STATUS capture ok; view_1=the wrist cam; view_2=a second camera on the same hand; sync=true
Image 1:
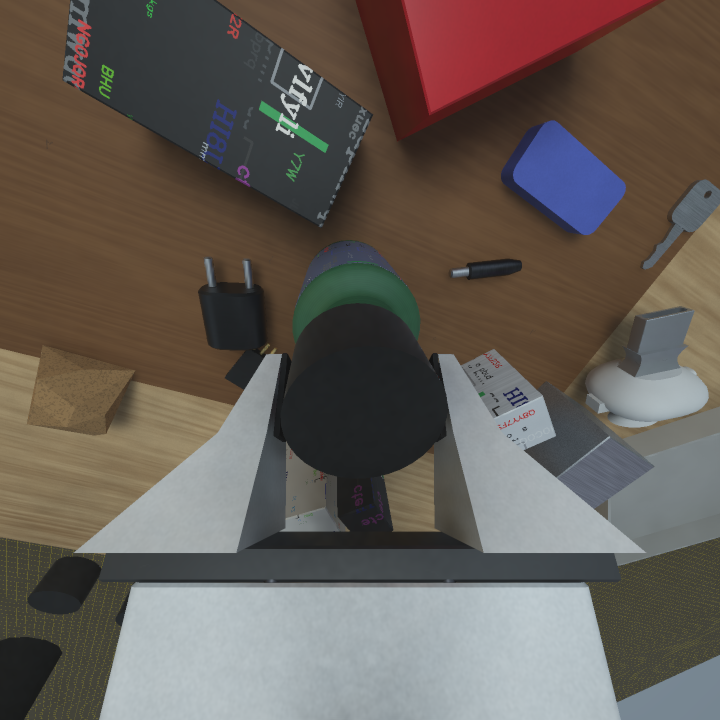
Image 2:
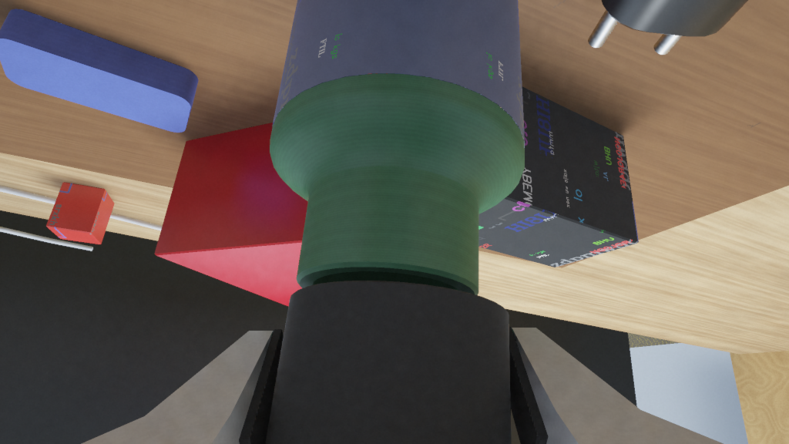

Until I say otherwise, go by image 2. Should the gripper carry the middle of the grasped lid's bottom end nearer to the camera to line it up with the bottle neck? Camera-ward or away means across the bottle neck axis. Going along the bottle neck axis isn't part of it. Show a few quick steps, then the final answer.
Image 2: leading end at [398, 310], bottle neck at [387, 293]
Image 1: leading end at [356, 363], bottle neck at [362, 360]
Let g be the gap along the axis, d the offset away from image 2's camera, and s the offset to the right in image 2
s ≈ 2.3 mm
In image 2 it looks 3.0 mm out along the axis: 0.97 g + 0.24 d = 3.0
In image 1 it looks 0.3 mm out along the axis: 0.49 g - 0.86 d - 0.16 s = 0.3
Solving: g = 2.9 mm, d = 0.9 mm
Final answer: Yes
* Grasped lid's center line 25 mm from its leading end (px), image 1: [364, 413]
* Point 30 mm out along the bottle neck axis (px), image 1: [373, 421]
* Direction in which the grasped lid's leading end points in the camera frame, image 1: [-0.09, -0.48, 0.87]
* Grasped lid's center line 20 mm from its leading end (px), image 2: [389, 430]
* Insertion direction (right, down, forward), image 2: [0.07, -0.92, 0.38]
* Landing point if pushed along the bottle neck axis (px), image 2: [399, 295]
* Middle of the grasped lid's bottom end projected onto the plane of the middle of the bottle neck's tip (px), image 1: [355, 358]
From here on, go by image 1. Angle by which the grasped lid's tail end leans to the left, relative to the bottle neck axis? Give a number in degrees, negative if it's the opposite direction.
-1
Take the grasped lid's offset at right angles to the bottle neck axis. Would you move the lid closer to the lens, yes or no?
No
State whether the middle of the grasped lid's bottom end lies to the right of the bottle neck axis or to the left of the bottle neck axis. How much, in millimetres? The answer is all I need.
Left, 2.2 mm
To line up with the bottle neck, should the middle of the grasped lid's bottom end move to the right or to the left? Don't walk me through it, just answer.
Right
